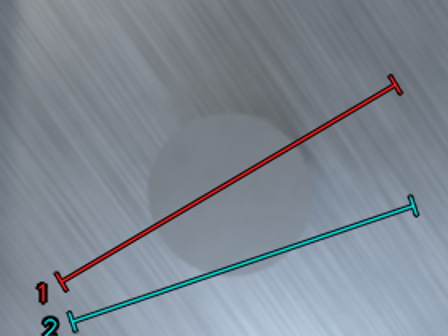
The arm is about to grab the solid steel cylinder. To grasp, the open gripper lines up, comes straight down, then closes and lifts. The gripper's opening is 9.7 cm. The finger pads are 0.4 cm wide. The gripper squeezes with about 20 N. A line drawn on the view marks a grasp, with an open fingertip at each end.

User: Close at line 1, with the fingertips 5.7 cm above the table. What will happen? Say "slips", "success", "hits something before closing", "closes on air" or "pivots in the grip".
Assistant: closes on air
